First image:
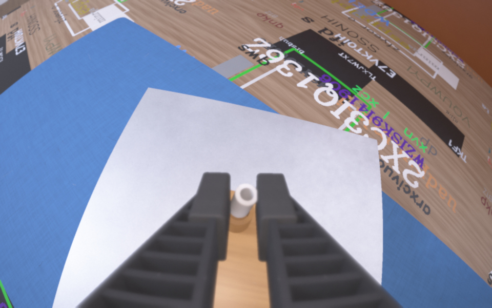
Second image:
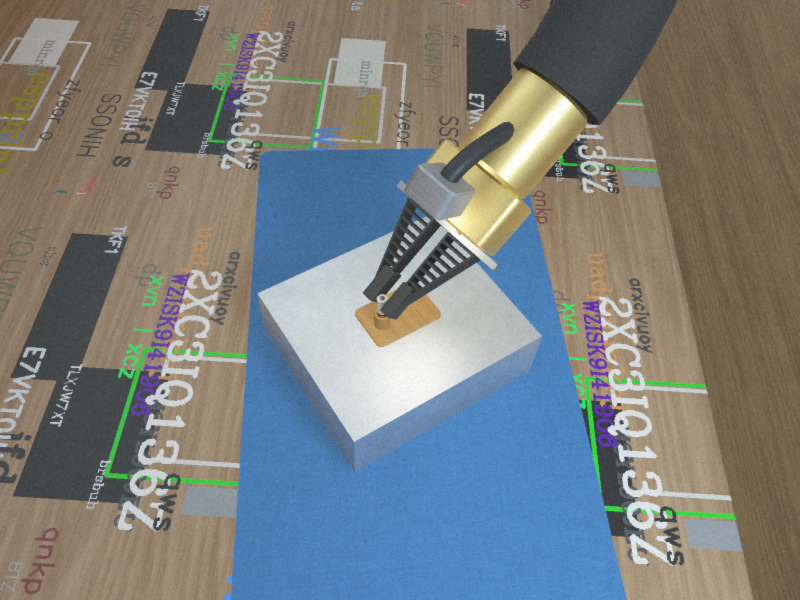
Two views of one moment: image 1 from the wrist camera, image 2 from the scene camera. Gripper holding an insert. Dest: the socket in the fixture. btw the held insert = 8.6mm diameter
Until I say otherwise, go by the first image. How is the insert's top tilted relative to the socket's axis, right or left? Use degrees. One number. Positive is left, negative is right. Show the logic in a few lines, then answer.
Leading end at (239, 207)
10 mm back along its center line: (244, 199)
If it were straight, that would be at (241, 199)
The difference has a component of 2.8 px right
At about 2.66 px/mm, that's 2.8 / 2.66 = 1.1 mm
Its top leans asin(1.1 / 10) = 6° that way, so its leading end points left
Final answer: -6

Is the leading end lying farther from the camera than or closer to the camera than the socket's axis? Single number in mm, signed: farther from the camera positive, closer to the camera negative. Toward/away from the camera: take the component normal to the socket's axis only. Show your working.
The first image: leading end at (239, 207), socket at (238, 209)
The second image: leading end at (382, 310), socket at (382, 313)
Let g be the gap along the axis, d the offset away from the first image's camera, and s the offset to the right in the first image
s ≈ 0.0 mm
In the first image it looks 0.9 mm out along the axis: 0.33 g + 0.94 d = 0.9
In the second image it looks 2.0 mm out along the axis: 0.58 g - 0.44 d + 0.69 s = 2.0
Solving: g = 3.3 mm, d = -0.2 mm
Final answer: -0.2
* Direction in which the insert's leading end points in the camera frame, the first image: [-0.21, 0.51, 0.84]
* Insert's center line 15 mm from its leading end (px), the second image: (382, 298)
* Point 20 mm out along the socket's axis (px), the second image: (383, 298)
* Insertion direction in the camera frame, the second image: [-0.04, 0.59, 0.81]
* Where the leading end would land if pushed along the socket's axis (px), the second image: (382, 313)
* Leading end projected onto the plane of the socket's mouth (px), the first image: (238, 210)
